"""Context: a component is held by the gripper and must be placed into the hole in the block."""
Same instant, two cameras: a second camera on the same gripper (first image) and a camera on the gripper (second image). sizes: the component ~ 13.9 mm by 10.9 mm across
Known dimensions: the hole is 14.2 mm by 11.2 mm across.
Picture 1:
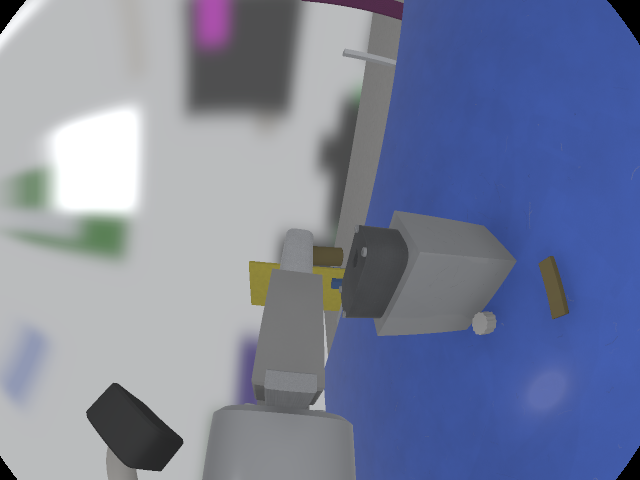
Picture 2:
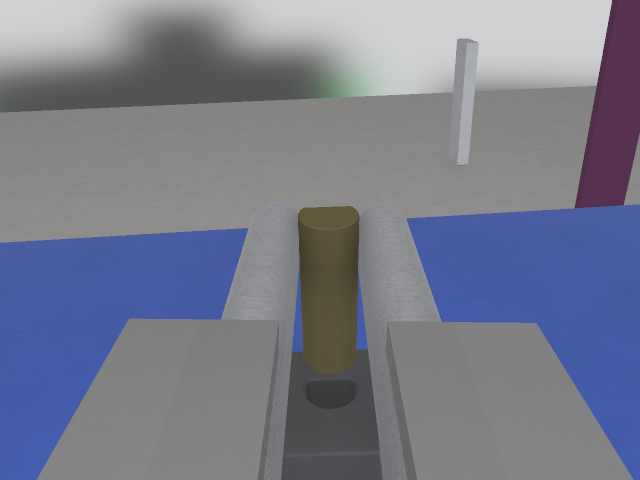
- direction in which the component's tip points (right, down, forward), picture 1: [0.99, 0.06, 0.16]
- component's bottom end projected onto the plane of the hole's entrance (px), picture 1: (354, 258)
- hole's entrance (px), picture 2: (330, 388)
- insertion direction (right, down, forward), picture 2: [0.03, 0.90, 0.44]
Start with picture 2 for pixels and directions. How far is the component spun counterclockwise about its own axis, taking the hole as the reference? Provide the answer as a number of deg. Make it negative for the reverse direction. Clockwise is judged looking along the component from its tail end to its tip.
+2.2
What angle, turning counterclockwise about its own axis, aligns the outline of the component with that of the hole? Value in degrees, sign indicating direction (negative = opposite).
-2.2
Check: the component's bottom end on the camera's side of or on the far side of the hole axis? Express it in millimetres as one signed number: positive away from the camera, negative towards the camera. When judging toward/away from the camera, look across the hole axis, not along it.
+0.1
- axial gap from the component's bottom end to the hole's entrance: 10.8 mm
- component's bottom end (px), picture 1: (340, 257)
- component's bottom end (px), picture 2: (329, 355)
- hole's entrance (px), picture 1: (354, 258)
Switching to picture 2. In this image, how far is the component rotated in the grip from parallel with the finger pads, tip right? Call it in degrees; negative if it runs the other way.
+1.4
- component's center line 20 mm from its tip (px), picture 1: (314, 255)
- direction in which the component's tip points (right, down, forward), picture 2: [0.01, 0.87, 0.49]
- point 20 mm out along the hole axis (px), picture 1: (328, 256)
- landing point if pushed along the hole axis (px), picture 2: (330, 388)
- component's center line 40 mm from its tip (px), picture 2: (328, 220)
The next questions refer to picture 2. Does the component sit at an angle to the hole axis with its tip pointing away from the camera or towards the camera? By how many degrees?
away, 3.5 degrees
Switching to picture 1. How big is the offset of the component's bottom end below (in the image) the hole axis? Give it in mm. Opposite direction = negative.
0.0
